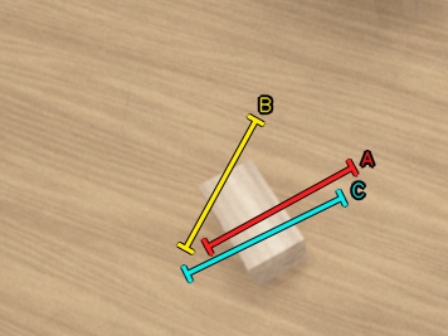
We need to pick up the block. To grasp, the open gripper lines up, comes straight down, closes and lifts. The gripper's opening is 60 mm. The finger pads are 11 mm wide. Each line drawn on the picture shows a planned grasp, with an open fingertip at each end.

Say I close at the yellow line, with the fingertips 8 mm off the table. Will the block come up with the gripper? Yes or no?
No
